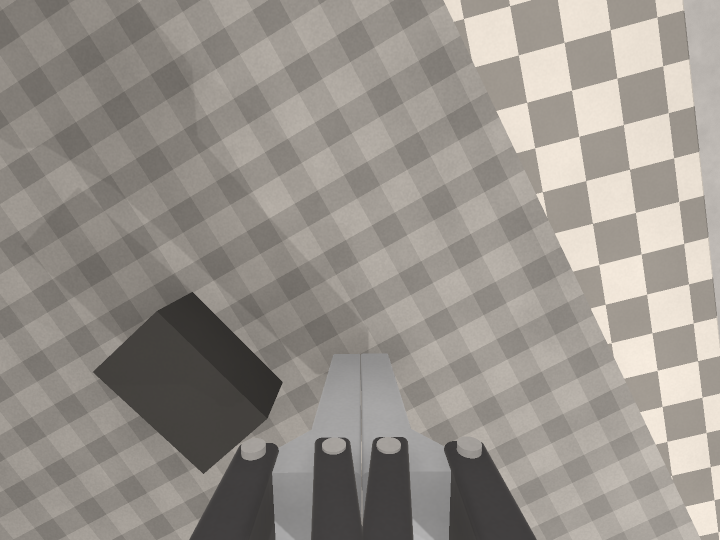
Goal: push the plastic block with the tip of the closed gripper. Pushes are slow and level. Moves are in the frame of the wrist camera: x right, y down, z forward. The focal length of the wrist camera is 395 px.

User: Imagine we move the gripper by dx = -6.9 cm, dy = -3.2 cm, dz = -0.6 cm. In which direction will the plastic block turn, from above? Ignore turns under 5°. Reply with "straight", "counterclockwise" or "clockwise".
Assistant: counterclockwise

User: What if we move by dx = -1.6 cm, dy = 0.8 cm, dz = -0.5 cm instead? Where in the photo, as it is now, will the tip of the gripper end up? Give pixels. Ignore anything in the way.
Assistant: (309, 406)

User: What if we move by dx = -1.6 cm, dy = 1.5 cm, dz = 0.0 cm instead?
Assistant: (312, 424)

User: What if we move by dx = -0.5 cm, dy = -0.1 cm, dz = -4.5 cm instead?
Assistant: (335, 429)

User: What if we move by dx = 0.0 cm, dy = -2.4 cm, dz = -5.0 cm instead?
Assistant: (361, 322)
